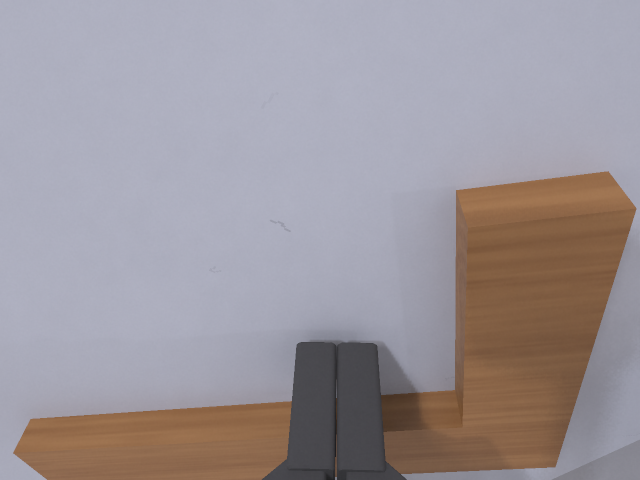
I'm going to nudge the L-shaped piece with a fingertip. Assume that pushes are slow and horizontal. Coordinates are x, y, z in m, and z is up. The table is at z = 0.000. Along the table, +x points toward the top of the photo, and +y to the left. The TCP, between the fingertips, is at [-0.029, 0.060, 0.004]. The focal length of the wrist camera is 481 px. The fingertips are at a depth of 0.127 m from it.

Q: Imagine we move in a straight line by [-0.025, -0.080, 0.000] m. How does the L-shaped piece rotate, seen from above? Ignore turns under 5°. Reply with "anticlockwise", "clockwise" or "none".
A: clockwise
